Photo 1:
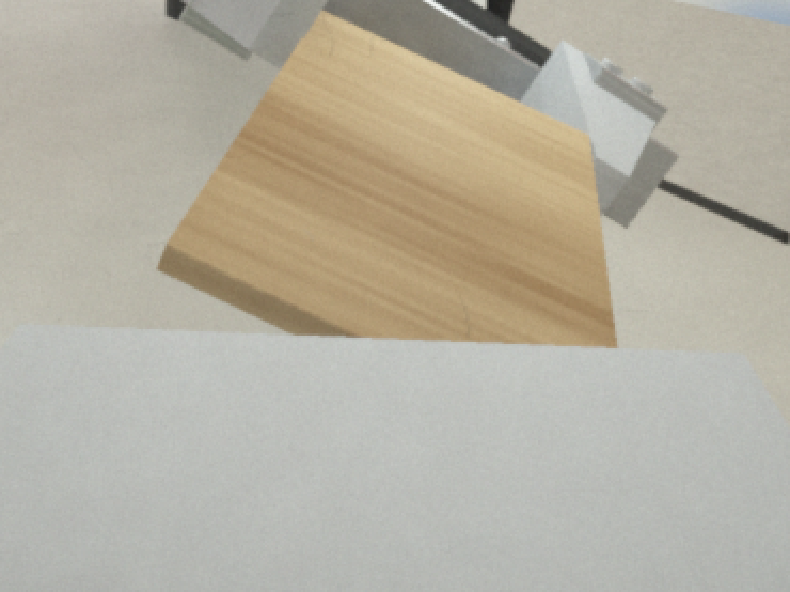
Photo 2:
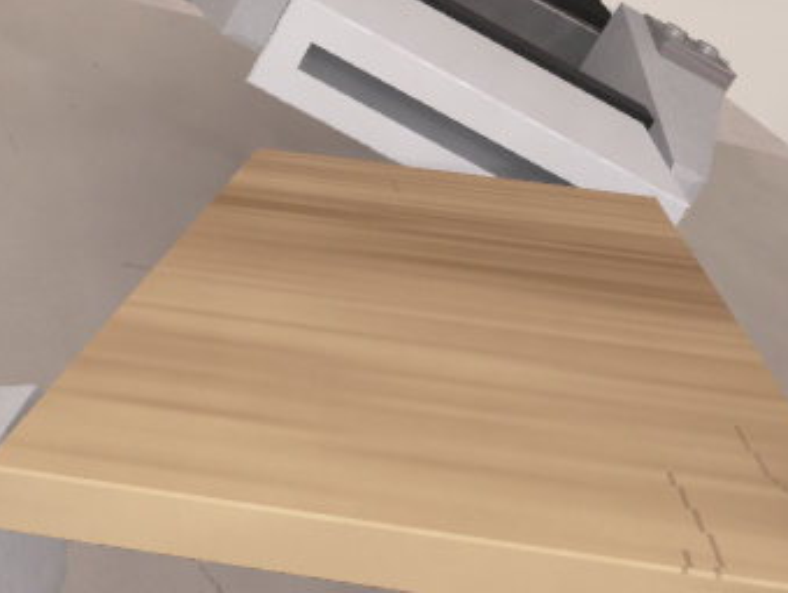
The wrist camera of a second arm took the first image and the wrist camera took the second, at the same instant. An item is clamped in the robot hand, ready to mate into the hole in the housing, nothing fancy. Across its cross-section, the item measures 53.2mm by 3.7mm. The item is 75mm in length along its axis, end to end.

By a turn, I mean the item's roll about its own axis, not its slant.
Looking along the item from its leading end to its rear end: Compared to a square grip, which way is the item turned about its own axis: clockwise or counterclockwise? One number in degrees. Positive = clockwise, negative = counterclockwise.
-8

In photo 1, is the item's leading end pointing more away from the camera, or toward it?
toward
